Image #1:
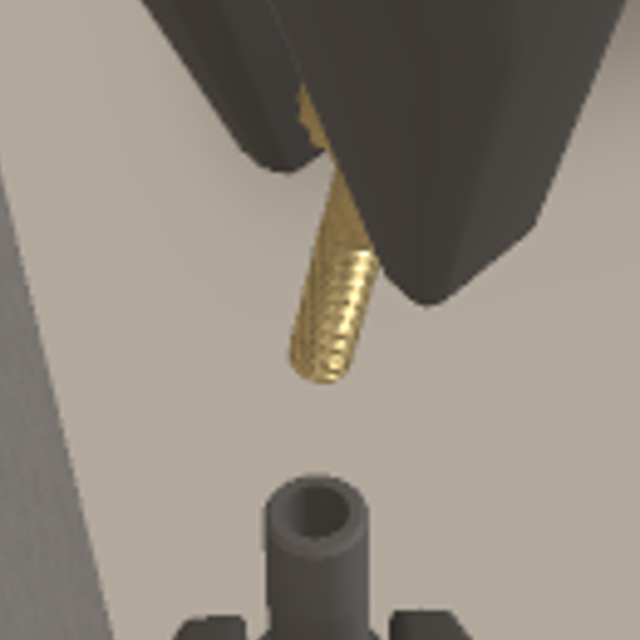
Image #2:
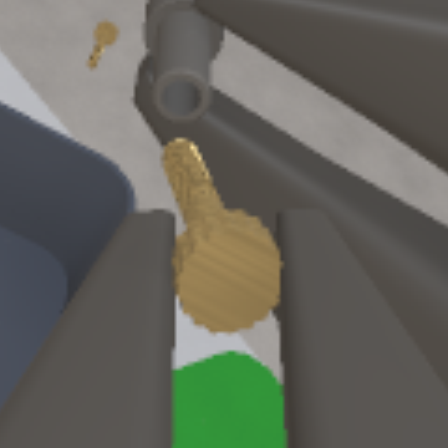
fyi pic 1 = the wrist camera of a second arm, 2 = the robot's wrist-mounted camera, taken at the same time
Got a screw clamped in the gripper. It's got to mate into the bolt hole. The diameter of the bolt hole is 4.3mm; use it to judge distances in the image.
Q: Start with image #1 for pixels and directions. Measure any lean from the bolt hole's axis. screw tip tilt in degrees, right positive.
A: -11
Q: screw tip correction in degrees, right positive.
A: 11
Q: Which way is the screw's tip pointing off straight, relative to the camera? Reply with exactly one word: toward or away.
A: away
